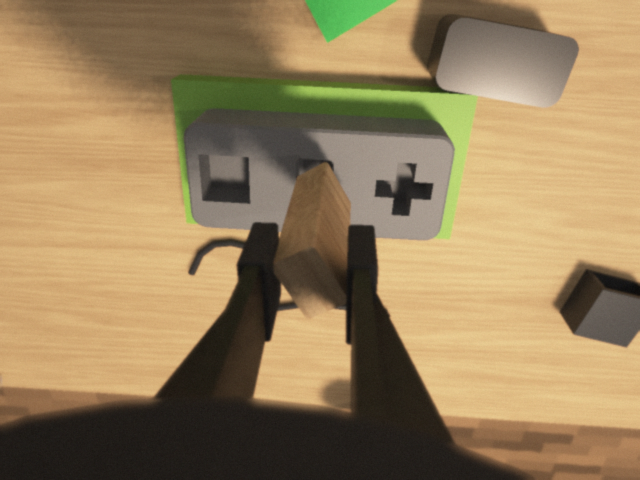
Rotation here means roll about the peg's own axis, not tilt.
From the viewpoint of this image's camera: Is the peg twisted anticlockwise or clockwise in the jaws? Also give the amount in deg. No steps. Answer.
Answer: Anticlockwise, 30 degrees
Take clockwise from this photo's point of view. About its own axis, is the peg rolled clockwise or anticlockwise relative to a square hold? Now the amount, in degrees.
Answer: Anticlockwise, 30 degrees
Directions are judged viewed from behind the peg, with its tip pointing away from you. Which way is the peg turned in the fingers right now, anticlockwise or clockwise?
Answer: Anticlockwise
